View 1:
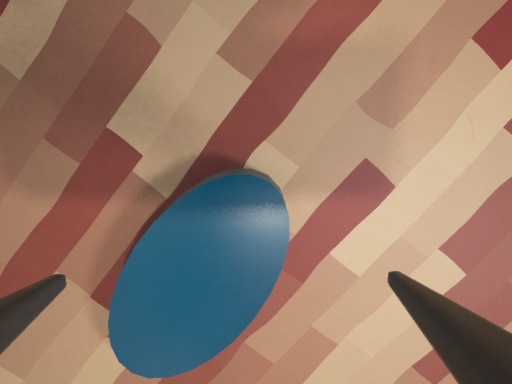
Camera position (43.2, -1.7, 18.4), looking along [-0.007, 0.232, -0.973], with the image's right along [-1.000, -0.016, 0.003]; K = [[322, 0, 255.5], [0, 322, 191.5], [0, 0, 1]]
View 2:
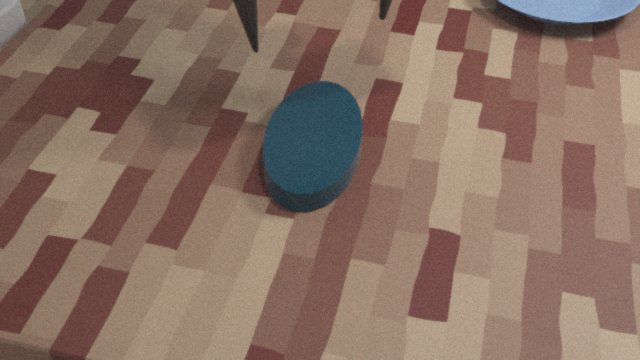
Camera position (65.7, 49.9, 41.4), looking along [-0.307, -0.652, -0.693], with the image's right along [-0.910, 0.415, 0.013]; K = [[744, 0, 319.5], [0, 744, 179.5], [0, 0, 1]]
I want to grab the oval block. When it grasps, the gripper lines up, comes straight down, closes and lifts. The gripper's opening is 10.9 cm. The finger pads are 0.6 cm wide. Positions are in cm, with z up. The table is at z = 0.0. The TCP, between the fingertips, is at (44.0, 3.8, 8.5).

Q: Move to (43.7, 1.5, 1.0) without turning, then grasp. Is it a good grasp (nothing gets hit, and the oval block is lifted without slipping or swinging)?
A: No

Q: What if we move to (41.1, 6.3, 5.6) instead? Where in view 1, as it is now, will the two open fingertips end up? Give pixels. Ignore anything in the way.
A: (177, 300) and (421, 298)

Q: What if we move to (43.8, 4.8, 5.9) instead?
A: (108, 272) and (364, 270)

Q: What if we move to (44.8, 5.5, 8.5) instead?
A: (49, 325) and (360, 322)

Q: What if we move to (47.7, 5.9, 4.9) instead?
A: (36, 282) and (272, 280)

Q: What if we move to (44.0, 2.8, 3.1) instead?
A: (125, 208) and (346, 206)

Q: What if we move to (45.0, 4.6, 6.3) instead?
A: (75, 272) and (340, 270)

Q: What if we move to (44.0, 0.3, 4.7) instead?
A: (106, 162) and (361, 160)
